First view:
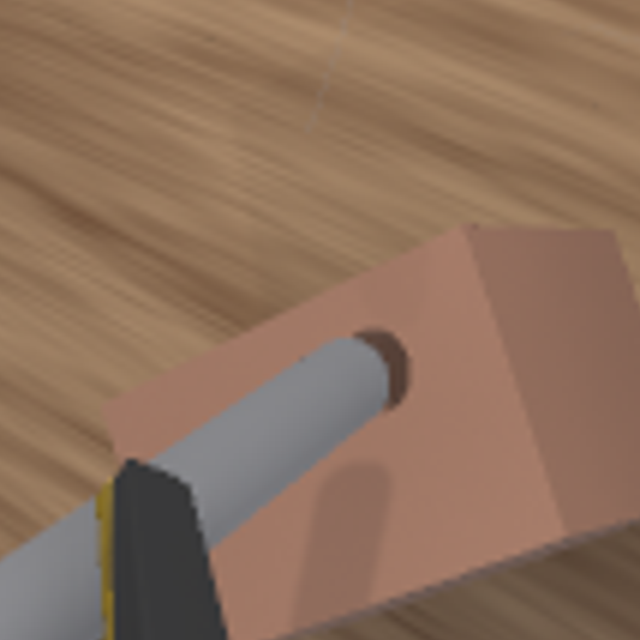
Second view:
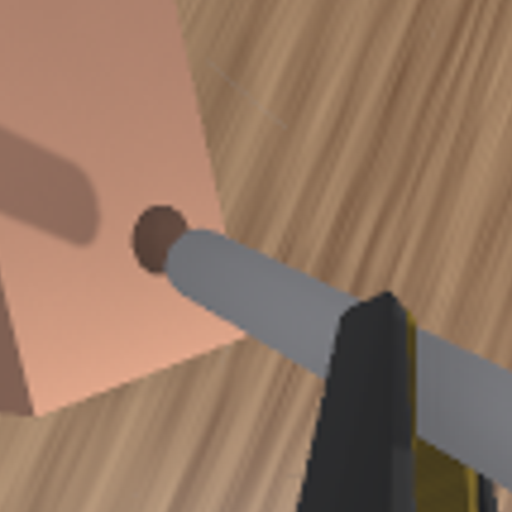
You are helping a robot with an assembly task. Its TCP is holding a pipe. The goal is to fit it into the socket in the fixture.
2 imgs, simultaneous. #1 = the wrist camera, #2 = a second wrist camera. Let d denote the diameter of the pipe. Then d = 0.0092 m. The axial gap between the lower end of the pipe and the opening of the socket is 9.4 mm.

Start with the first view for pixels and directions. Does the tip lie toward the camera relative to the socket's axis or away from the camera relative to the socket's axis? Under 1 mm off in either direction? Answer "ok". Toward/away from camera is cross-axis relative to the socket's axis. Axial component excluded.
toward
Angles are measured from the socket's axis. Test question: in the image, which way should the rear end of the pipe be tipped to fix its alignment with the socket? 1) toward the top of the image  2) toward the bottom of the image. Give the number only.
1
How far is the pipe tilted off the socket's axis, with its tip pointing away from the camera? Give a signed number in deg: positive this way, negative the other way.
13
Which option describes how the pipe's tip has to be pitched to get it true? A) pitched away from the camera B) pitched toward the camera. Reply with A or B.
B
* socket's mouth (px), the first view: [374, 371]
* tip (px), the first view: [348, 380]
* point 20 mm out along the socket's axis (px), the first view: [262, 382]
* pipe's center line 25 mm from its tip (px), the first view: [251, 452]
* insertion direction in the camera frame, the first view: [0.68, -0.13, 0.73]
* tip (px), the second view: [199, 263]
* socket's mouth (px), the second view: [162, 240]
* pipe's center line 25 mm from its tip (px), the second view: [283, 308]
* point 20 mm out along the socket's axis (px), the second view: [255, 237]
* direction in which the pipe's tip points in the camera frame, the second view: [-0.51, -0.19, 0.84]
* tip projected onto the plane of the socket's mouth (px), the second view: [157, 264]
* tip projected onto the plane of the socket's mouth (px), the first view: [398, 375]
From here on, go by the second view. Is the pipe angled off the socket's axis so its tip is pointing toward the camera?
no
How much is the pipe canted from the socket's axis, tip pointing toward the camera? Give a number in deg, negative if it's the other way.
-14
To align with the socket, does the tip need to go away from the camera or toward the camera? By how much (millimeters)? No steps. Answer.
away, 1 mm
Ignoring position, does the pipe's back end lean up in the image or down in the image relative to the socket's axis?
down
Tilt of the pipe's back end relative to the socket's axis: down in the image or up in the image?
down
